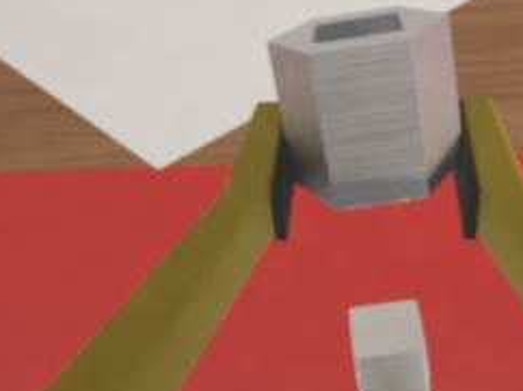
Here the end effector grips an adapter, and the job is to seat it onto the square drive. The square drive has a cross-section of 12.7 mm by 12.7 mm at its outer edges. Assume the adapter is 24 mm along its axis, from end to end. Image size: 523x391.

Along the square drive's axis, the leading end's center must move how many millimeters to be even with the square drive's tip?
32.7 mm
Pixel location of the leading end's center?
(378, 171)
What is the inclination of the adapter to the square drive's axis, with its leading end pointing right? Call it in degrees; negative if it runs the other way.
+1
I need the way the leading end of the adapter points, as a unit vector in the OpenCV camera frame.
[0.15, 0.93, 0.34]
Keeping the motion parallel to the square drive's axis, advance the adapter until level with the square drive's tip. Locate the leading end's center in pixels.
(396, 324)
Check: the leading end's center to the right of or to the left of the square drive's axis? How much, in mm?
1.9 mm right
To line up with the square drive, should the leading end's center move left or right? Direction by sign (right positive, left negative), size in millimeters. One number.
-1.9
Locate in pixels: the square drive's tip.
(386, 328)
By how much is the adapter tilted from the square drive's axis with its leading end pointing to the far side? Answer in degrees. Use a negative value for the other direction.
-8
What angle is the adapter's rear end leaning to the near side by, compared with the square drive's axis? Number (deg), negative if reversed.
-8
